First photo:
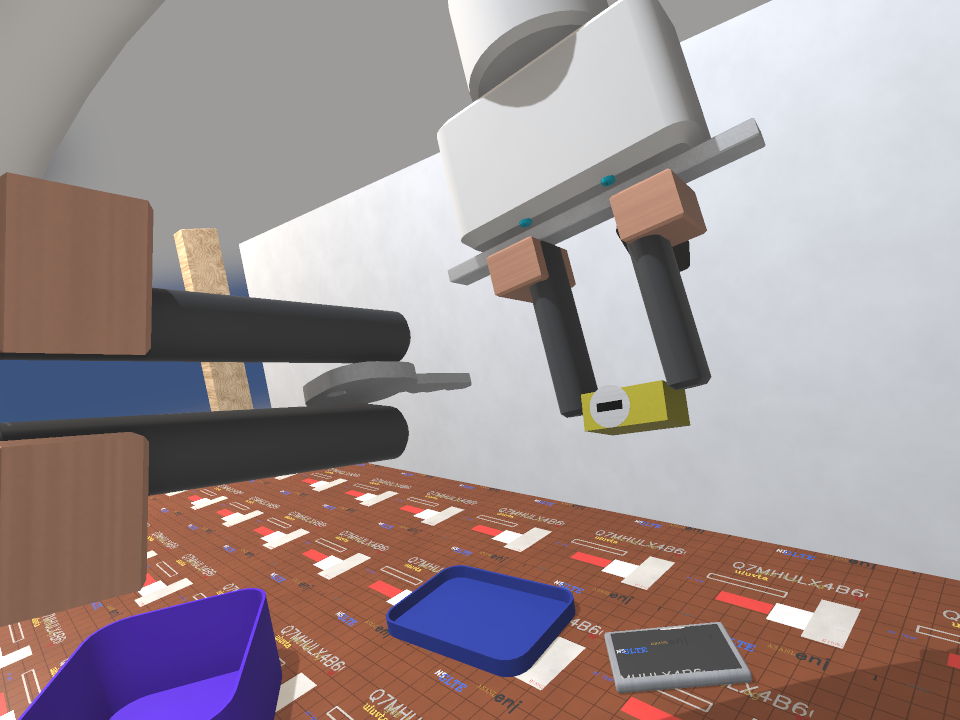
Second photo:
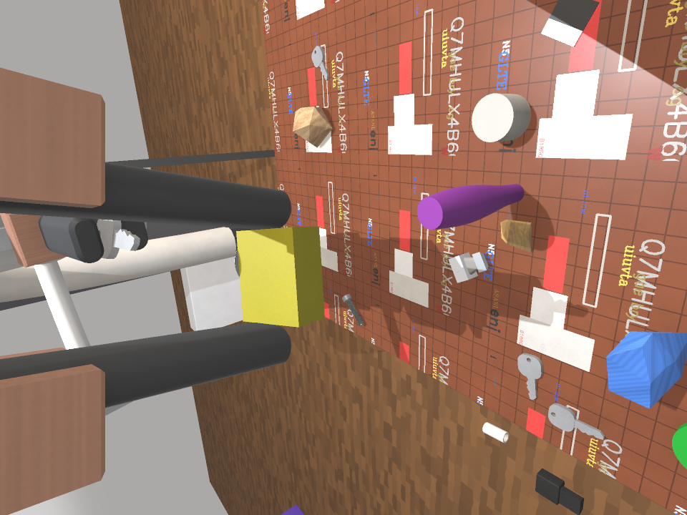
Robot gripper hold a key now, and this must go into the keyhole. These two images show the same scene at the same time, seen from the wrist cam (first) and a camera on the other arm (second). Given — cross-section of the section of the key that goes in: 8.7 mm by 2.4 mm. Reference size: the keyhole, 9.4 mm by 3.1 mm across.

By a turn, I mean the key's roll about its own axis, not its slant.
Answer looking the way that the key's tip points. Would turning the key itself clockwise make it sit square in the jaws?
yes
